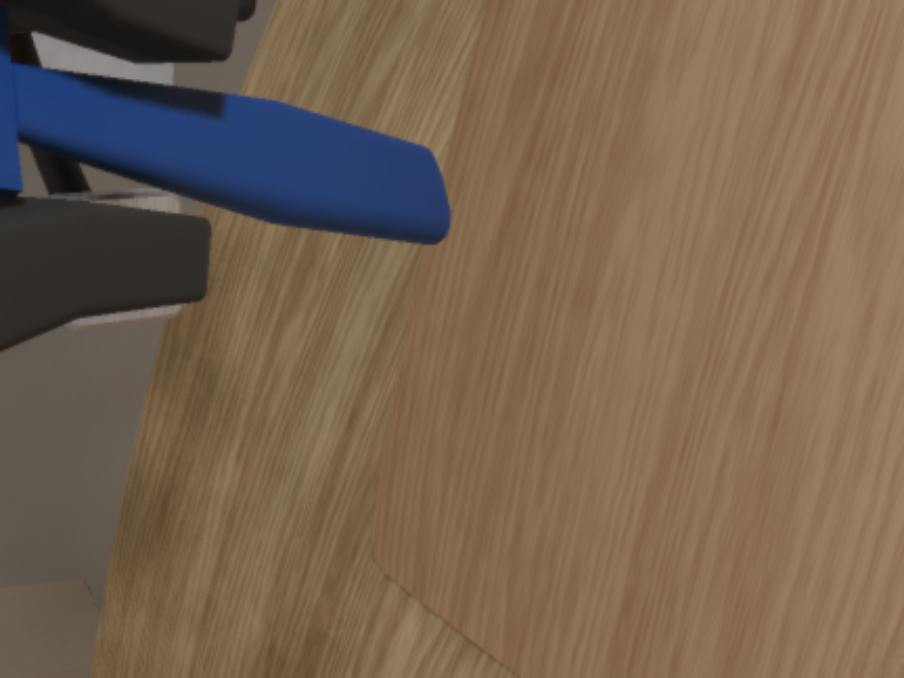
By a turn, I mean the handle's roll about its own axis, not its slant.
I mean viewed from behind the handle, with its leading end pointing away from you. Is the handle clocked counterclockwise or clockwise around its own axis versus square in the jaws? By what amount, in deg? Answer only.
counterclockwise, 22°
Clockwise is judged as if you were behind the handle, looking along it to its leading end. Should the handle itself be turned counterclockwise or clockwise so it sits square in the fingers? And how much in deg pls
clockwise, 22°
